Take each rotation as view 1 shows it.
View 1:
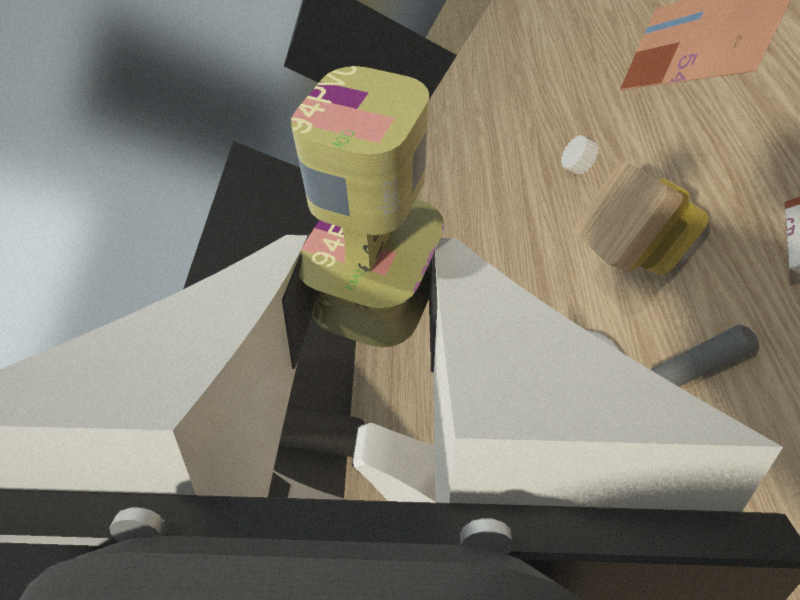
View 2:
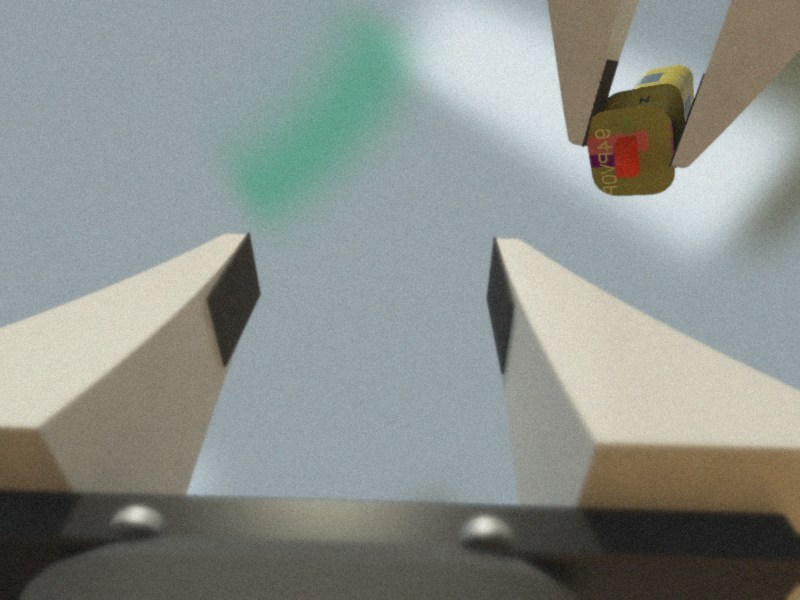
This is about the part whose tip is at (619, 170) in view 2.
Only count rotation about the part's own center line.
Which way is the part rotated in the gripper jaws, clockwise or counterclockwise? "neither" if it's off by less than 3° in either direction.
clockwise
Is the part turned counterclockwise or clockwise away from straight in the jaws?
clockwise
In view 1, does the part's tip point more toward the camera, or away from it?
away
